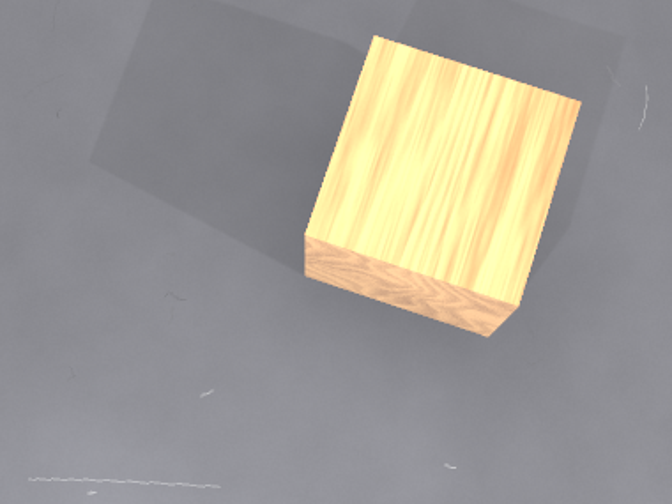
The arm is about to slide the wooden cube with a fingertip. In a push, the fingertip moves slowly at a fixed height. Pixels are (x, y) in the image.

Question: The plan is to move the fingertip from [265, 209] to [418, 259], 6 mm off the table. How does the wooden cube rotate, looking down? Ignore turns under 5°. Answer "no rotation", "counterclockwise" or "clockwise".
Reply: counterclockwise

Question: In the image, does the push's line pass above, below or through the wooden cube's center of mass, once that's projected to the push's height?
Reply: Below it

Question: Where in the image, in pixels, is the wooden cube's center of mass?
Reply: [434, 194]

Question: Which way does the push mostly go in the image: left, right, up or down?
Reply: right
